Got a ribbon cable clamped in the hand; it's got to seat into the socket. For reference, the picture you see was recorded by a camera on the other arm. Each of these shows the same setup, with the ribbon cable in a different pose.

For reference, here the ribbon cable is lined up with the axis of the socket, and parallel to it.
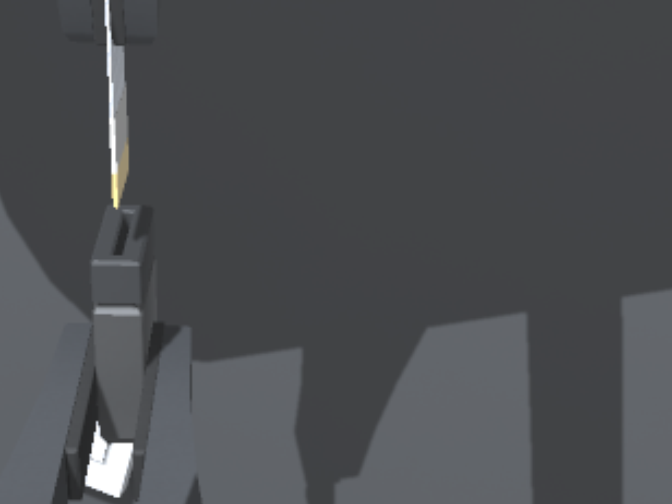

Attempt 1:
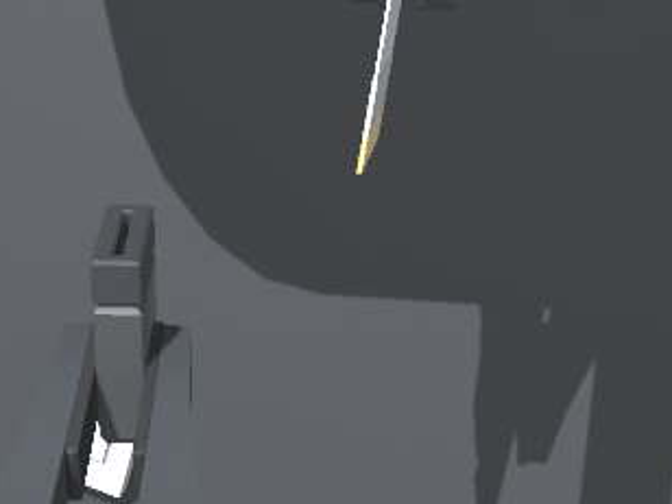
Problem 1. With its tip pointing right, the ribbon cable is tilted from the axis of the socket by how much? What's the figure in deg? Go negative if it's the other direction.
-7

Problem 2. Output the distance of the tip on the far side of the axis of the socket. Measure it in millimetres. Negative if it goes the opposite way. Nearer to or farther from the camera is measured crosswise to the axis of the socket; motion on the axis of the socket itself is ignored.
-6

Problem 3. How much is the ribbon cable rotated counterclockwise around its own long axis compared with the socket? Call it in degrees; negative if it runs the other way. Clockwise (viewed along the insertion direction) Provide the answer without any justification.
-10

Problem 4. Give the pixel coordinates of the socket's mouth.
[123, 231]

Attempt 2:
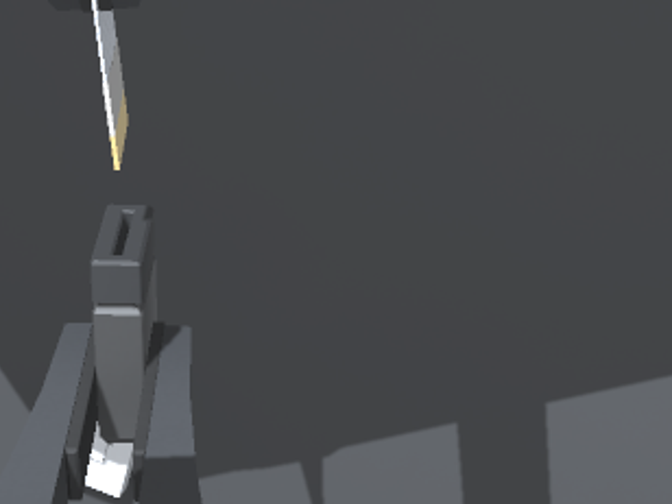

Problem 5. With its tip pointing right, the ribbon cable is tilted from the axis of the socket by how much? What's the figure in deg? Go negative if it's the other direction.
5

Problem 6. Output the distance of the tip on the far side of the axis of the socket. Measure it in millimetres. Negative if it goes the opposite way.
4

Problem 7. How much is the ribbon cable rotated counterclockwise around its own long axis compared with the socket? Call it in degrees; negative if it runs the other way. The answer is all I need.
1

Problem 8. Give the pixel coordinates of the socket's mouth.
[123, 231]

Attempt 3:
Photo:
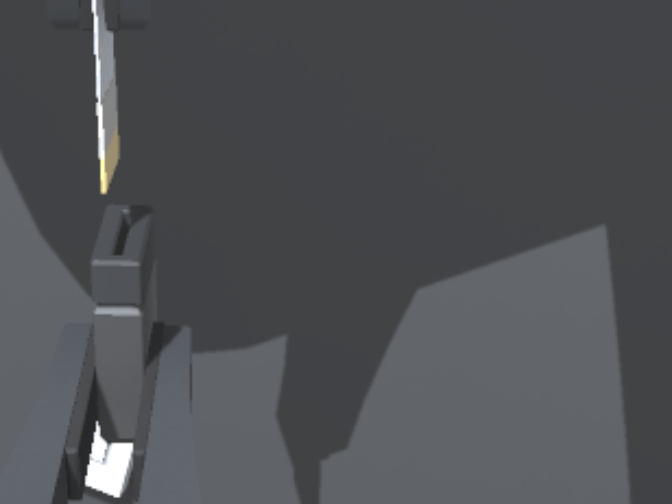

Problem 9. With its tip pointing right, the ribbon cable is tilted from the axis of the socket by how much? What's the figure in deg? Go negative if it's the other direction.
0

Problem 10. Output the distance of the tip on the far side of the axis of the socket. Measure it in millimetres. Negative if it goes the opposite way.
3

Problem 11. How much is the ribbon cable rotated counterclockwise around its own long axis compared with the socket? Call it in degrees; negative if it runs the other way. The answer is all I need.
-1

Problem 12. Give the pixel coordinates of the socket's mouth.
[123, 231]

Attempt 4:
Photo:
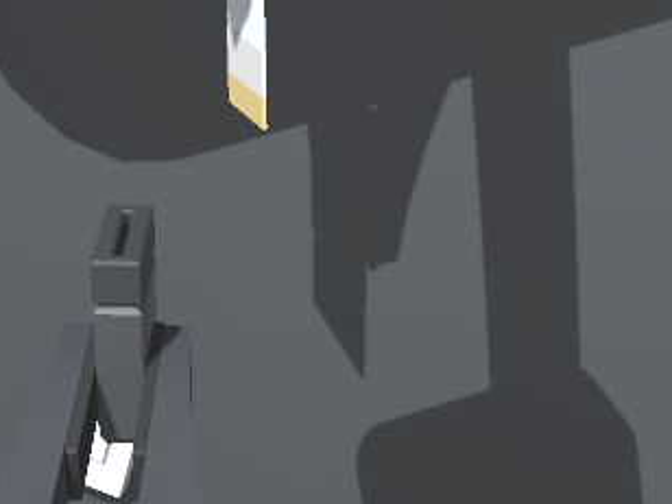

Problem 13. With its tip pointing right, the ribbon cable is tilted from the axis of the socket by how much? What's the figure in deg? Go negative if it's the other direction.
1

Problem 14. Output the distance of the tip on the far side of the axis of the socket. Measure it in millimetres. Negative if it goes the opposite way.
28

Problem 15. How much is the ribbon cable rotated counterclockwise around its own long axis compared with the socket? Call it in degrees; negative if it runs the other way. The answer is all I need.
22

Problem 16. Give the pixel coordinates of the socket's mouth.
[123, 231]

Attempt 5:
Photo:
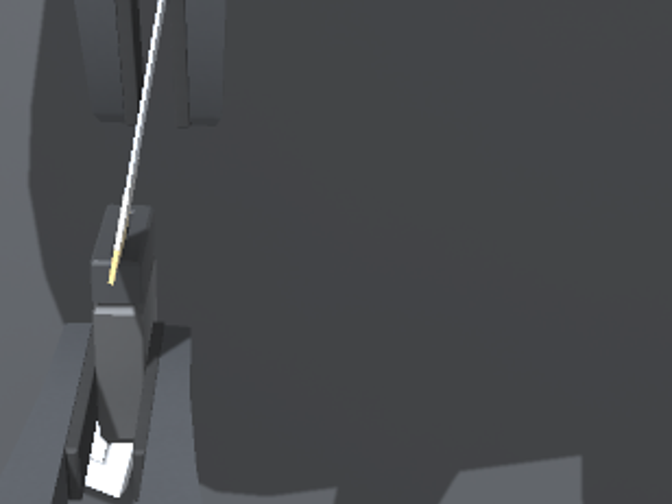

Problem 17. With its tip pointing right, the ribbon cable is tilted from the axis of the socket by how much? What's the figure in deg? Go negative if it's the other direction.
-11

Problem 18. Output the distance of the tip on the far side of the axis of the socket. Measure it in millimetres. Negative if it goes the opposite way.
-9

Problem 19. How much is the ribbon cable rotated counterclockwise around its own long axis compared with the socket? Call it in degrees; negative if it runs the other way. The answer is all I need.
0

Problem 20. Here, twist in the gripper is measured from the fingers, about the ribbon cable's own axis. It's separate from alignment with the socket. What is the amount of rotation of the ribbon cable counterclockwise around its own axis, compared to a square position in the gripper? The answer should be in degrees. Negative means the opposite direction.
0

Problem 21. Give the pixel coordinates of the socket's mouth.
[123, 231]
